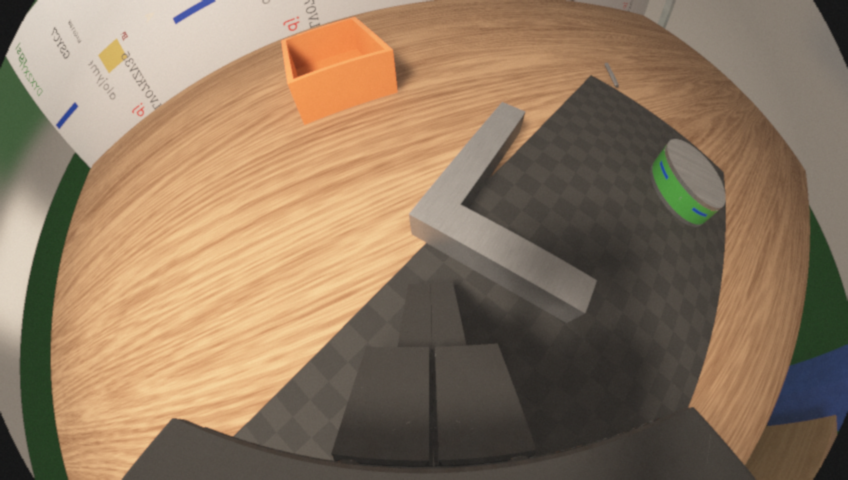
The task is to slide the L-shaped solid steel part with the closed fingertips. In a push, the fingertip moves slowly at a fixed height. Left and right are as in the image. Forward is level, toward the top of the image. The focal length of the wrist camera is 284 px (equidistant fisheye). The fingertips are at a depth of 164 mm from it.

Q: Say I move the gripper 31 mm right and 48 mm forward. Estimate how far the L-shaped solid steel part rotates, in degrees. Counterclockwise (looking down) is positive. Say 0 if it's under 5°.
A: 0

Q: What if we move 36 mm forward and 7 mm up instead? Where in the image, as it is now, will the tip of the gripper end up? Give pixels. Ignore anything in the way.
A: [430, 236]

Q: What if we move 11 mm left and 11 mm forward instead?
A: [412, 278]
